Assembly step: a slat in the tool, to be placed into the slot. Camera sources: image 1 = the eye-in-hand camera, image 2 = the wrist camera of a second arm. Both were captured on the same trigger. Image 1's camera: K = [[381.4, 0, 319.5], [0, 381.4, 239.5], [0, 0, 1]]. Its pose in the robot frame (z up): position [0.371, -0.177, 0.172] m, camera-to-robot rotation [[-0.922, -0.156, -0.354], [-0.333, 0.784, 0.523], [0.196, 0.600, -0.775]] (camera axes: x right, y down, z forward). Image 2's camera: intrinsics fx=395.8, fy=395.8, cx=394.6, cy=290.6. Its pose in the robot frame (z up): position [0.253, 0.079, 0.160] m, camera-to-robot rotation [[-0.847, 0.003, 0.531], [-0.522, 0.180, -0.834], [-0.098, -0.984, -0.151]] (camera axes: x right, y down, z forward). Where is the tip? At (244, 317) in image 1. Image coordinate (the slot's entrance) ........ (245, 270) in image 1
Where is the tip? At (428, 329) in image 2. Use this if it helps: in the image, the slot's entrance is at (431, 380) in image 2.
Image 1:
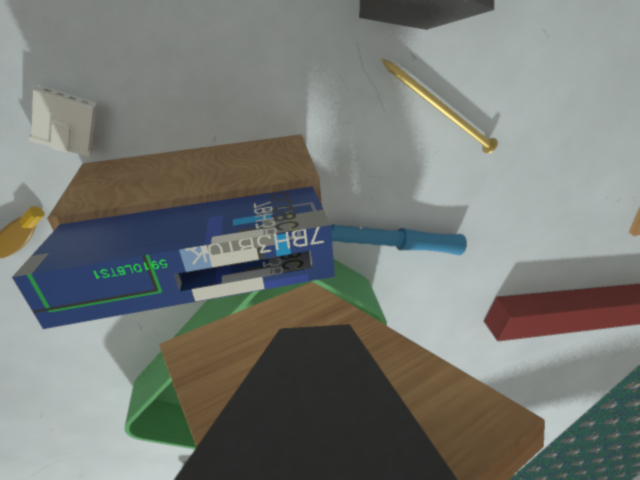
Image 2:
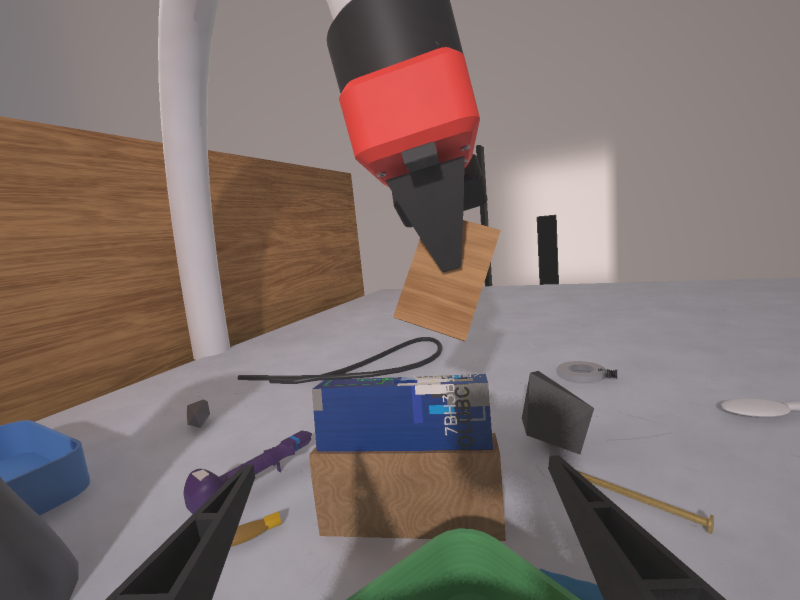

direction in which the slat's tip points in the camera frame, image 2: [-0.33, 0.94, -0.13]
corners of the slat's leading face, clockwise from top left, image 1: (158, 343), (312, 281), (315, 297), (164, 361)
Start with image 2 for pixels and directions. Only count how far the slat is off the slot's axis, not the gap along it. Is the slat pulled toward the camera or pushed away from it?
pushed
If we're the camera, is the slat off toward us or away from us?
away from us
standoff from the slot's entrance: 27.1 mm
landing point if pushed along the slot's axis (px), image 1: (243, 261)
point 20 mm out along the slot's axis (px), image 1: (246, 311)
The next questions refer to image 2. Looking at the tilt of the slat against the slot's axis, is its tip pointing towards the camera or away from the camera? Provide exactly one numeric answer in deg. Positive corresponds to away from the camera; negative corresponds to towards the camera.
-10
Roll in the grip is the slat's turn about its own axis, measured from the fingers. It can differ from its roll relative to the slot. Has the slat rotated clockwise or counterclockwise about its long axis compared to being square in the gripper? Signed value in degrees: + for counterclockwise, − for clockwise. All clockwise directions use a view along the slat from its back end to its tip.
-5
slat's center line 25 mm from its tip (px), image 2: (443, 286)
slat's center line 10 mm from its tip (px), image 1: (260, 334)
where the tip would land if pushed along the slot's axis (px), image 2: (432, 379)
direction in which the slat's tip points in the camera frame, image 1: [-0.51, -0.20, 0.83]
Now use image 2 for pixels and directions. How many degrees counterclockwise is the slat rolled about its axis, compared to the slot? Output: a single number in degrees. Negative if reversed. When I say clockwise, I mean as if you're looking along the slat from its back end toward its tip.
0
